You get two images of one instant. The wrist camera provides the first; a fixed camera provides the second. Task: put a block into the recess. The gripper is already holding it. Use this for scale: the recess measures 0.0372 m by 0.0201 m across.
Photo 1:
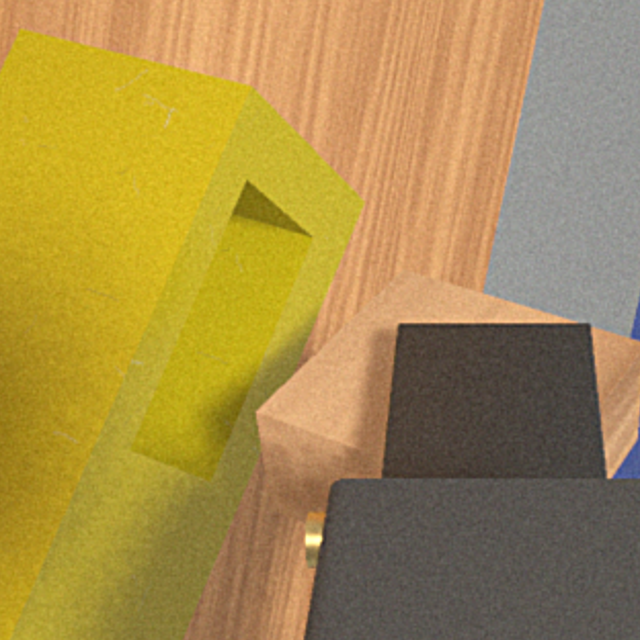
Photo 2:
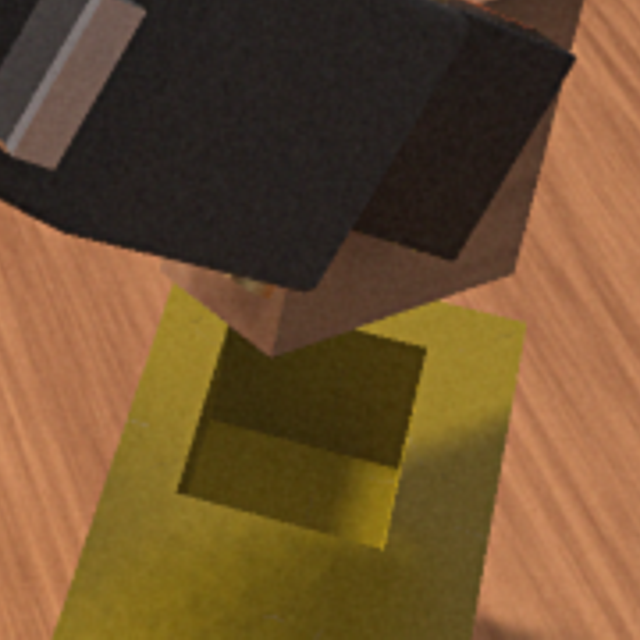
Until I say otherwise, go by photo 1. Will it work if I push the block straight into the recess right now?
No. Twist the block 38° anticlockwise, as seen from its tail end. Then slide it straight in.
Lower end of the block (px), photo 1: (339, 384)
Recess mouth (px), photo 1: (228, 336)
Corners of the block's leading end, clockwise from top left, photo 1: (255, 411), (403, 269), (408, 363), (270, 509)
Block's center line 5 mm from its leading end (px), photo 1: (372, 396)
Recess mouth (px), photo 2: (306, 418)
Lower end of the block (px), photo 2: (338, 273)
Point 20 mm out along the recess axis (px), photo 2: (343, 250)
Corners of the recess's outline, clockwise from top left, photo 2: (236, 298), (427, 347), (383, 549), (175, 493)
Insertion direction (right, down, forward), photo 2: [-0.10, 0.89, 0.44]
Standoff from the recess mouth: 18.1 mm
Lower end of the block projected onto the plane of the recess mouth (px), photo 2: (304, 425)
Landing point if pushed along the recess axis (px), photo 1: (224, 345)
